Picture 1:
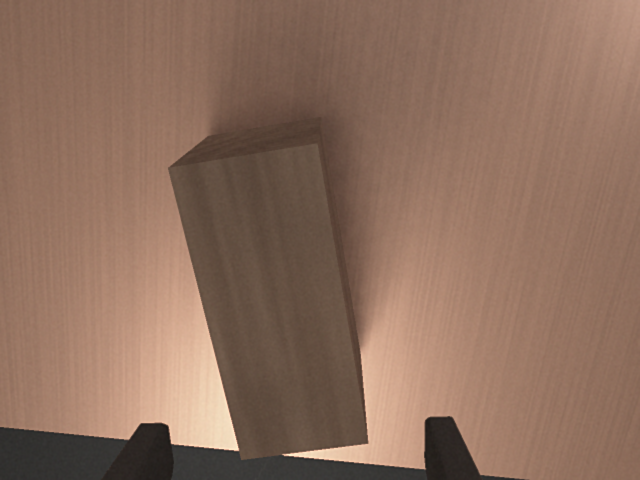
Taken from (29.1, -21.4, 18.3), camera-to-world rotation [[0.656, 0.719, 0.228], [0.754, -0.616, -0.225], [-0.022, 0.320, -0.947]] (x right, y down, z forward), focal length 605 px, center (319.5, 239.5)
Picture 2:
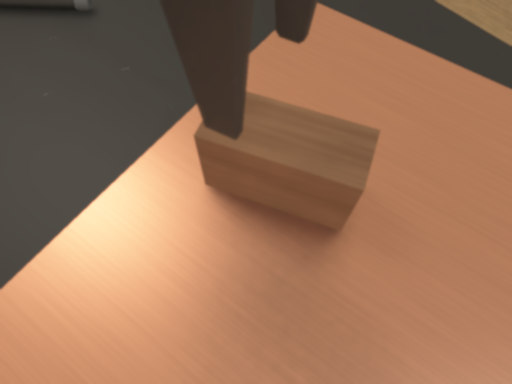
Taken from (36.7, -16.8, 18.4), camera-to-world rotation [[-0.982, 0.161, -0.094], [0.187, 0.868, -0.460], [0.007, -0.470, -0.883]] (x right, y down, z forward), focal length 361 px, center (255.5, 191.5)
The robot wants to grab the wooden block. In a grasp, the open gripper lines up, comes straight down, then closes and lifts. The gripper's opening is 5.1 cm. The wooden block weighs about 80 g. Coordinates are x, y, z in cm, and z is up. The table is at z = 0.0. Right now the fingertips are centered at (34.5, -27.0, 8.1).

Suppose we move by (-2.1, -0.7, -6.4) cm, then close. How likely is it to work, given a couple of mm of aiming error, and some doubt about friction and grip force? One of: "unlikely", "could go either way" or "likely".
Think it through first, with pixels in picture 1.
Open fingertips: (159, 274) and (331, 269)
Their height above the table: 1.7 cm
Way in: a finger hits the wooden block at (333, 330).
Answer: unlikely
